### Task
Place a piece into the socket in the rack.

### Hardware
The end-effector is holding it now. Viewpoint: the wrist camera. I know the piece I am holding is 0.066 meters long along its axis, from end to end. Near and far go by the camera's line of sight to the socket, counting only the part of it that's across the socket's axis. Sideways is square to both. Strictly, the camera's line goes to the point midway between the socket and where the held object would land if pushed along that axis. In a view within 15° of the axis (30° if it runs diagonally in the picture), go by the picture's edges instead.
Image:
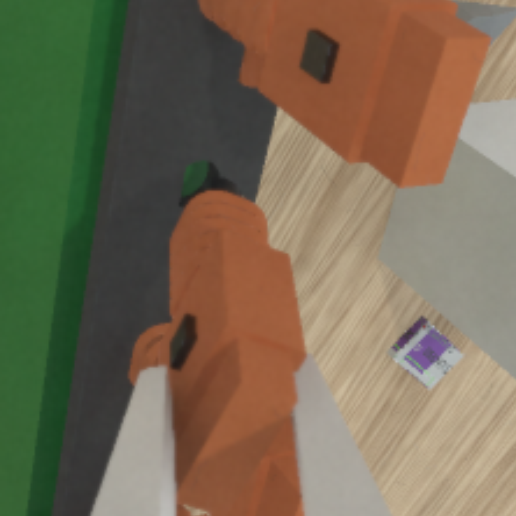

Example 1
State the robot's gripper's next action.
Tilt the piece's rear end 18° toward the top of the picture and 21° away from the viewer, pivoting on its tip. Twist it 13° anticlockwise, as seen from its rear end. Shift the piece 6 mm away from the viewer. Then slide it straight in.
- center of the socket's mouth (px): (196, 185)
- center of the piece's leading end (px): (215, 200)
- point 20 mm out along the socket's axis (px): (251, 240)
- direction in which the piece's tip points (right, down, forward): [0.02, -0.58, 0.82]
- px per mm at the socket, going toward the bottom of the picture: 5.5
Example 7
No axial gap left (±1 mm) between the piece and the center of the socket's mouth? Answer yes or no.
no
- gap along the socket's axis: 13 mm
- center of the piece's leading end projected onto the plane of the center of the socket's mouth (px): (180, 166)
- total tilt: 28°
